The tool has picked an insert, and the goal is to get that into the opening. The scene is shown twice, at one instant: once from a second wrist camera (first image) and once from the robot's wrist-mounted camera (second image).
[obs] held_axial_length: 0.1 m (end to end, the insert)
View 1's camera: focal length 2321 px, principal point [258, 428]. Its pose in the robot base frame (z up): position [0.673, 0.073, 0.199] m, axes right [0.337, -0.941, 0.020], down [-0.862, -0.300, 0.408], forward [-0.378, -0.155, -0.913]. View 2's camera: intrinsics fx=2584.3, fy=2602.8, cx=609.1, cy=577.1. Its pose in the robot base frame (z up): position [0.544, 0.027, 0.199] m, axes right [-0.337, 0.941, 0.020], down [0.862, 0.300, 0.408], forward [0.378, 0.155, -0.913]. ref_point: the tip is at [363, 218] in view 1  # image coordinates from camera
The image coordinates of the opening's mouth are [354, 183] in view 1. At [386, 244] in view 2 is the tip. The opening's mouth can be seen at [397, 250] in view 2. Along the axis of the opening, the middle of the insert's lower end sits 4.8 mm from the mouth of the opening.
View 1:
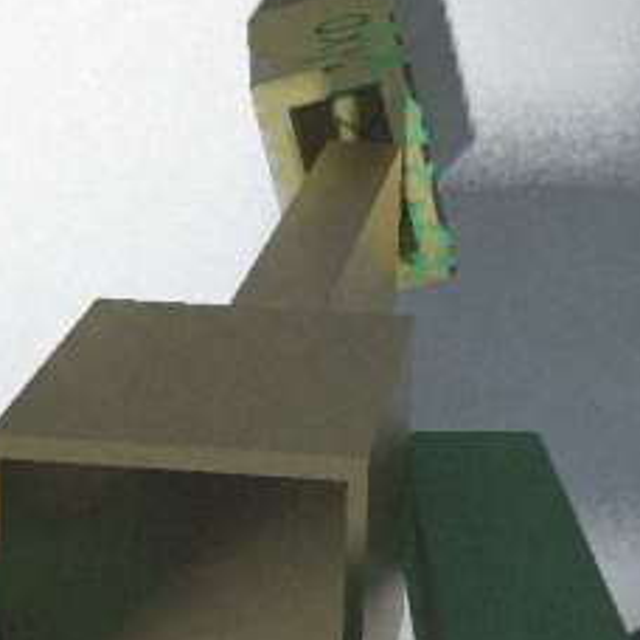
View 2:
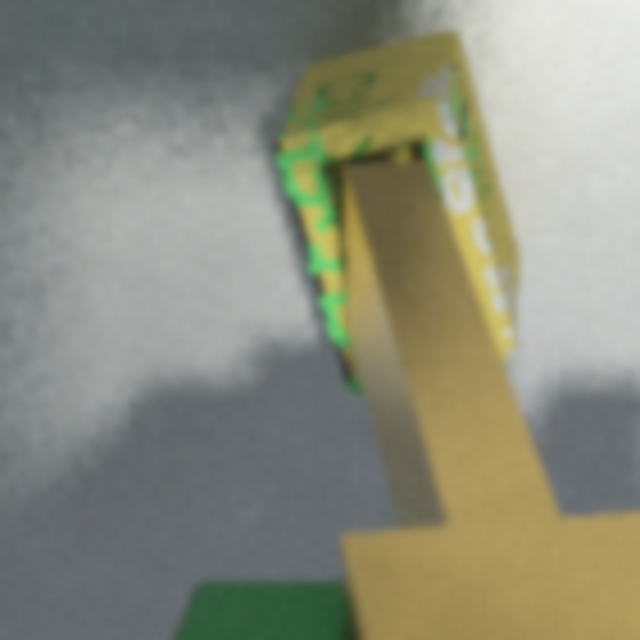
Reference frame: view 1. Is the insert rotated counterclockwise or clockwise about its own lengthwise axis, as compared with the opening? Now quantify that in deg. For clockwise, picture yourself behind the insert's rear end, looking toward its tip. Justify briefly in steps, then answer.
Across its tip, its midline runs from [338, 217] to [389, 219]
Matched to the opening, that would run from [338, 223] to [389, 213]
So it's rolled about 14° clockwise
Answer: clockwise, 14°

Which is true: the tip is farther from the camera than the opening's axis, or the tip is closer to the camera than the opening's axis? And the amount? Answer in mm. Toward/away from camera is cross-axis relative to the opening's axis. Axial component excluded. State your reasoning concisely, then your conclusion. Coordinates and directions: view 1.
View 1: tip at [363, 218], opening at [354, 183]
View 2: tip at [386, 244], opening at [397, 250]
Let g be the gap along the axis, d the offset away from view 1's camera, and s the offset to the right in view 1
s ≈ 0.2 mm
In view 1 it looks 3.5 mm out along the axis: 0.32 g + 0.95 d = 3.5
In view 2 it looks -0.3 mm out along the axis: 0.3 g - 0.88 d + 0.38 s = -0.3
Solving: g = 4.8 mm, d = 2.1 mm
Answer: farther, 2.1 mm

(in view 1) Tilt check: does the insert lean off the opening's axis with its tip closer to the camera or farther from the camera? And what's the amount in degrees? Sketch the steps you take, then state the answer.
Tip at [363, 218]
50 mm back along its center line: [292, 371]
If it were straight, that would be at [404, 432]
The difference has a component of 75.6 px closer to the camera
At about 12.05 px/mm, that's 75.6 / 12.05 = 6.3 mm
Its rear end leans asin(6.3 / 50) = 7° that way, so its tip points farther from the camera
Answer: farther, 7°

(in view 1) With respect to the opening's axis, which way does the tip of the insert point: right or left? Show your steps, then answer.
Tip at [363, 218]
50 mm back along its center line: [292, 371]
If it were straight, that would be at [404, 432]
The difference has a component of 98.0 px left
At about 13.11 px/mm, that's 98.0 / 13.11 = 7.5 mm
Its rear end leans asin(7.5 / 50) = 9° that way, so its tip points right
Answer: right
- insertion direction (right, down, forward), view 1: [-0.02, -0.41, 0.91]
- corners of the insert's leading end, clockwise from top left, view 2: [354, 171], [414, 168], [416, 315], [359, 318]
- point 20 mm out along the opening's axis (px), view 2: [383, 324]
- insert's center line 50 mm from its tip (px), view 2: [472, 521]
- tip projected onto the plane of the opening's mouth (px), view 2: [389, 228]
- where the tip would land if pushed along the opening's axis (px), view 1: [360, 202]
